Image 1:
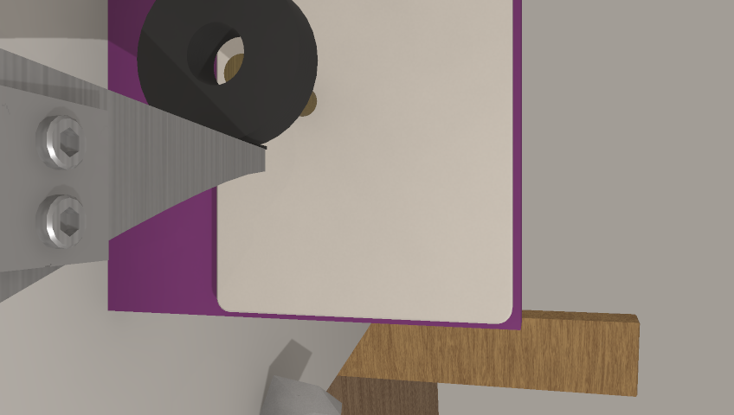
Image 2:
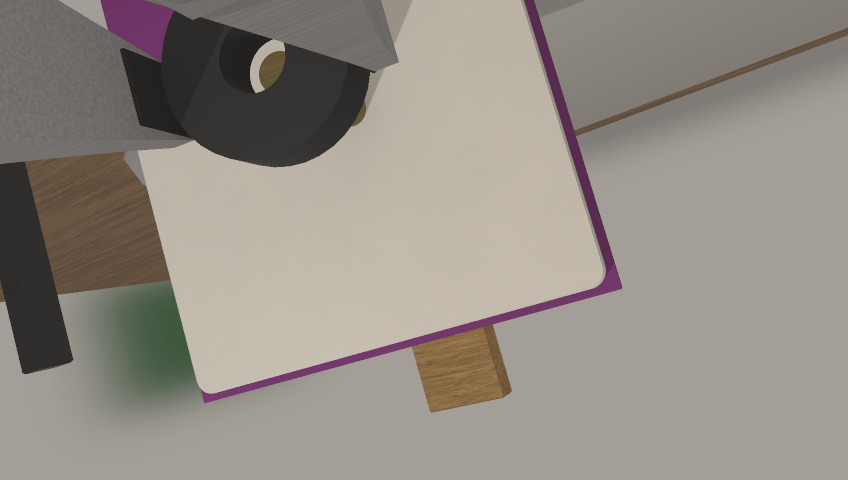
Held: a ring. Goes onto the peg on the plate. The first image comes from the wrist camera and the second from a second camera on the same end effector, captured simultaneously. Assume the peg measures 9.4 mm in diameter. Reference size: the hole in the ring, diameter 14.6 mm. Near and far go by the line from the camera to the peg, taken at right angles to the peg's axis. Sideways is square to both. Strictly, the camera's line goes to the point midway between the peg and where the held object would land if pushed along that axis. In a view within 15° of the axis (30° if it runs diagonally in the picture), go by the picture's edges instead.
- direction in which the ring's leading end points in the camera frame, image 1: [0.25, 0.00, 0.97]
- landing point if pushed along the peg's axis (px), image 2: (283, 73)
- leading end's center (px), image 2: (280, 71)
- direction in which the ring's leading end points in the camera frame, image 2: [0.25, 0.00, 0.97]
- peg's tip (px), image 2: (278, 72)
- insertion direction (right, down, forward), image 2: [0.26, 0.00, 0.97]
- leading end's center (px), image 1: (240, 66)
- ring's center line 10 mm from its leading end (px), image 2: (257, 60)
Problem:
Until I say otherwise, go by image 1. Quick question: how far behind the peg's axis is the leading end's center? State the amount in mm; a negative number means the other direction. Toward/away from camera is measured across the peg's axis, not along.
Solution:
0.0
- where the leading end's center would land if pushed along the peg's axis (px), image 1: (243, 67)
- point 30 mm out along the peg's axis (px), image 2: (200, 32)
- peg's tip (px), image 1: (240, 72)
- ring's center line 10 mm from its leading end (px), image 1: (220, 56)
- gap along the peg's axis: 1.7 mm
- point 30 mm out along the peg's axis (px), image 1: (173, 40)
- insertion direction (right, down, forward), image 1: [0.26, 0.00, 0.97]
